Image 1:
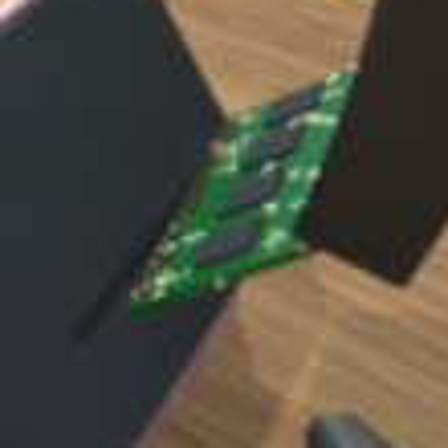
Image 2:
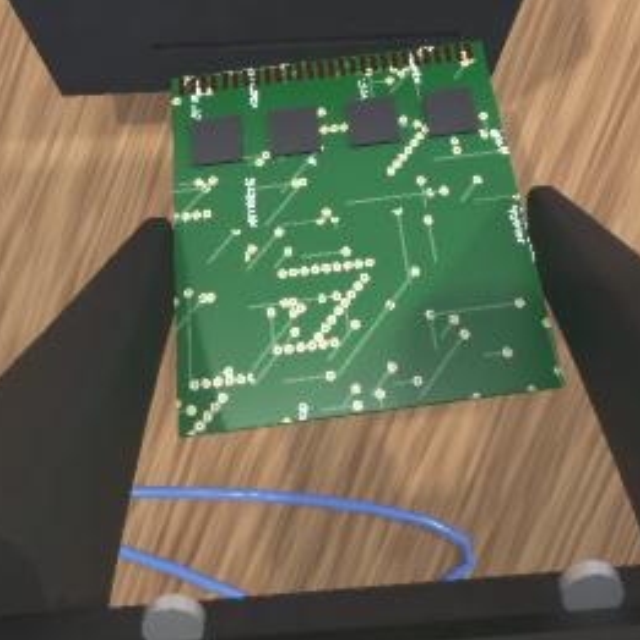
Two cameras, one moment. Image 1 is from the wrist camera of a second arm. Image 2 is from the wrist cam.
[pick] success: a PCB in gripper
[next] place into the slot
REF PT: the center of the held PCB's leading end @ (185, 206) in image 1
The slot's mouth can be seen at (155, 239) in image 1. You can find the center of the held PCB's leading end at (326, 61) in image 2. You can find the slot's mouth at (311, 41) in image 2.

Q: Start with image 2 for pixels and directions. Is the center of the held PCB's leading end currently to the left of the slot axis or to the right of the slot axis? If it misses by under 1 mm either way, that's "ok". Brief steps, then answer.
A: Leading end at (326, 61), slot at (311, 41)
Gap along the axis ≈ 6.0 mm
Pushed straight in, it lands at (324, 34)
Its miss has a component of 13.9 px to the right
Scale that way ≈ 5.15 px/mm
Offset = 13.9 / 5.15 = 2.7 mm
So: Right
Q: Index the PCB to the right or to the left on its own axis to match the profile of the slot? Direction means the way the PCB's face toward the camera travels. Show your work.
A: Across its leading end, its midline runs from (177, 79) to (475, 42)
Matched to the slot, that would run from (175, 73) to (473, 48)
So it's rolled about 4° to the left
So: Right
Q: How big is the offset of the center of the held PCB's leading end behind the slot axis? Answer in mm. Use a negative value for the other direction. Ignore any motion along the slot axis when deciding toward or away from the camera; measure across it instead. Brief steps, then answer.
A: Image 2: leading end at (326, 61), slot at (311, 41)
Image 1: leading end at (185, 206), slot at (155, 239)
Let g be the gap along the axis, d the offset away from image 2's camera, and s the offset to the right in image 2
s ≈ 2.7 mm
In image 2 it looks 3.8 mm out along the axis: 0.85 g + 0.53 d - 0.01 s = 3.8
In image 1 it looks -3.2 mm across the axis (down is positive): 0.93 d - 0.37 s = -3.2
Solving: g = 6.0 mm, d = -2.4 mm
So: -2.4
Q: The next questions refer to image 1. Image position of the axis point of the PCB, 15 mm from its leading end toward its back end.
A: (270, 174)
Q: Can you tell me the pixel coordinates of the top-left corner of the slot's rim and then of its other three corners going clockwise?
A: (214, 149), (222, 164), (82, 350), (71, 331)
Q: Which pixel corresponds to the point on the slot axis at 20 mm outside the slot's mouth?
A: (266, 201)
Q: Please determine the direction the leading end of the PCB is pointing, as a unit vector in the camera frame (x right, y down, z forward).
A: [-0.77, 0.32, 0.56]
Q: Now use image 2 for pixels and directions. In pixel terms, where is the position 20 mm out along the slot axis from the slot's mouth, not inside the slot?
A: (317, 133)
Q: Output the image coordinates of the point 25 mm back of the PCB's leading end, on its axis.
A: (342, 183)
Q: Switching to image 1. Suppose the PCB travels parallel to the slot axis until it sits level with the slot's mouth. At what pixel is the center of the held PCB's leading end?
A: (153, 218)
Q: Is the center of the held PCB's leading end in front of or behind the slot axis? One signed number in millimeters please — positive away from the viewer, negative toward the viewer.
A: 1.7
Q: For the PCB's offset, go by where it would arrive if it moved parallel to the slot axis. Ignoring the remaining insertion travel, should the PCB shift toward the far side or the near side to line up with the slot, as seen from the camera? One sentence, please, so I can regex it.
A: It should shift toward the near side.
